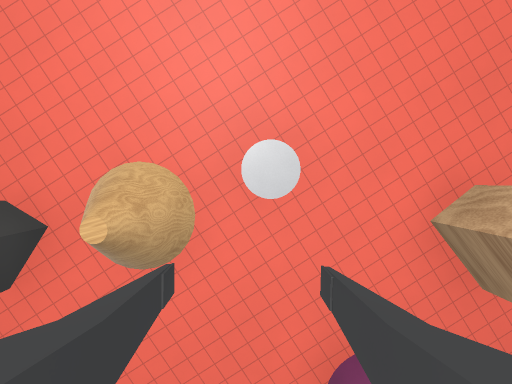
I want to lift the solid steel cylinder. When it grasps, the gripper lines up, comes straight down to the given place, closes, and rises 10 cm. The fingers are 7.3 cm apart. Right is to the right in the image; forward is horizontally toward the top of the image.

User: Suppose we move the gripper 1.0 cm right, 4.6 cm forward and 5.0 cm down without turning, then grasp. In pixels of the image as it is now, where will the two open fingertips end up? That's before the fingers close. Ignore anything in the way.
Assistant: (210, 184) and (315, 187)

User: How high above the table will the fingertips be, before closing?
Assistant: 2.2 cm

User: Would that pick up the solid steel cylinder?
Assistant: Yes.

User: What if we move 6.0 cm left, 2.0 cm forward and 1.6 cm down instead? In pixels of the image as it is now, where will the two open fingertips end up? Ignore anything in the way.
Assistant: (74, 231) and (207, 233)

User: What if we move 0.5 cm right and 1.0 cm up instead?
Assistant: (178, 286) and (337, 288)
